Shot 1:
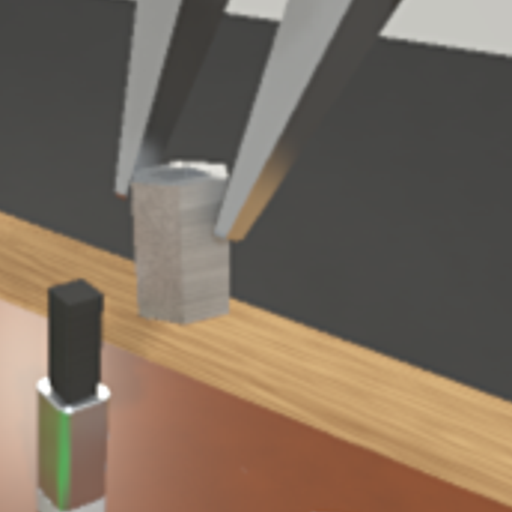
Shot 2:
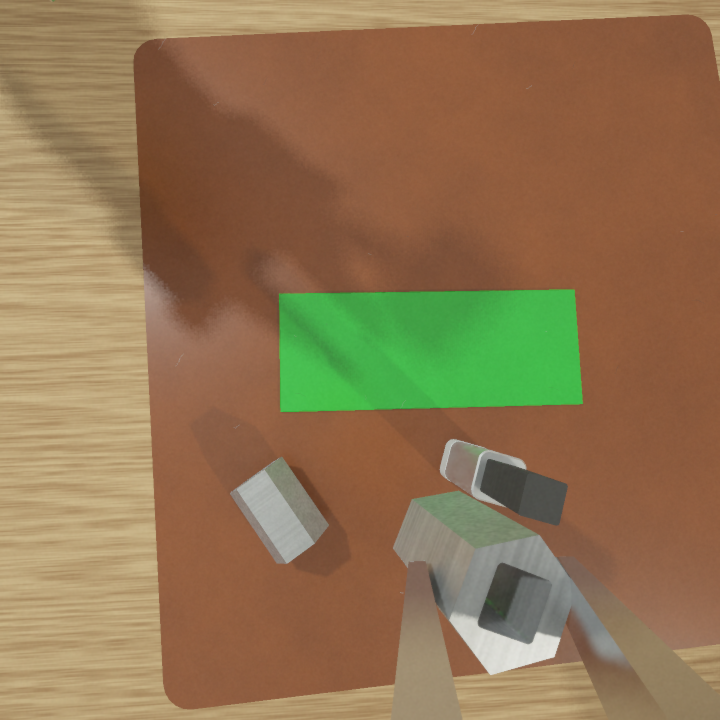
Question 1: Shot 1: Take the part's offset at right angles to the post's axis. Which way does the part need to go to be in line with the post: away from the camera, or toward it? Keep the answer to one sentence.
It needs to go away from the camera.

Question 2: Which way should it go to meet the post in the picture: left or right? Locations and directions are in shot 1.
Left

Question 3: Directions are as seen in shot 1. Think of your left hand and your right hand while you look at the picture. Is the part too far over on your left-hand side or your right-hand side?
It's too far over on the right-hand side.

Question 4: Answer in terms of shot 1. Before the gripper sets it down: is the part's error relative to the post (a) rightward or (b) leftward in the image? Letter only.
a

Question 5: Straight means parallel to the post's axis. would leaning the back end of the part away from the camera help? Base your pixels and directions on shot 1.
no

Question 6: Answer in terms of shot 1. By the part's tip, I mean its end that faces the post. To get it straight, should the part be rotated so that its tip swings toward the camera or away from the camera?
Away from the camera

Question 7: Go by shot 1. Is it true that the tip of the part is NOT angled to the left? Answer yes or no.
yes

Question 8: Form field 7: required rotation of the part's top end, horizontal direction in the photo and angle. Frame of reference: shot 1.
Right, 6°

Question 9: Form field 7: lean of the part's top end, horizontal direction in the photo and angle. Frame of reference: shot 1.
Left, 6°

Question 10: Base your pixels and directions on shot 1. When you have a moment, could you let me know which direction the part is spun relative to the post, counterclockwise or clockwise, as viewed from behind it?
Clockwise

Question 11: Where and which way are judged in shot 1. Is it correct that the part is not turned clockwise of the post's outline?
No
